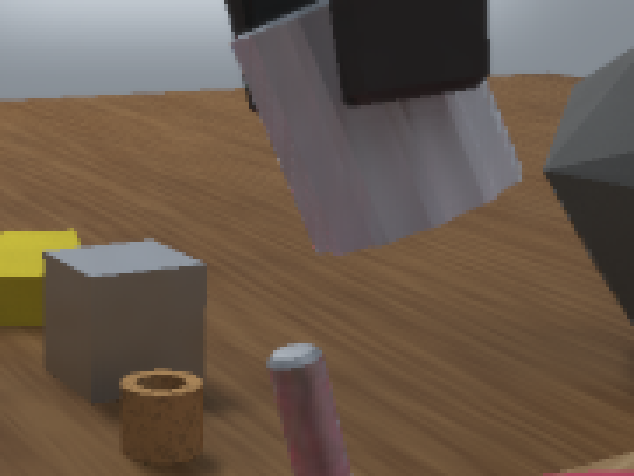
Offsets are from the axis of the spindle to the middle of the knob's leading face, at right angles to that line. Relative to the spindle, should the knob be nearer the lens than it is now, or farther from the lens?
Nearer
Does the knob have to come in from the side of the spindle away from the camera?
Yes
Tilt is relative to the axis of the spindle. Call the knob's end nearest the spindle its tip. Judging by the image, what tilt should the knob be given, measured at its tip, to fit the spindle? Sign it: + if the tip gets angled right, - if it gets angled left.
-9°
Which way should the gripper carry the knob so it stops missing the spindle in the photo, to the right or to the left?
It should carry it to the left.
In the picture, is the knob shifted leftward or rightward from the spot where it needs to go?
It's shifted rightward.
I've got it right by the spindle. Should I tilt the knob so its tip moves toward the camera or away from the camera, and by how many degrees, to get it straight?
Tip away from the camera, 4°
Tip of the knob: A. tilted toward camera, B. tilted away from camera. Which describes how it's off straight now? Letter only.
A
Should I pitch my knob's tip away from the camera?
Yes.
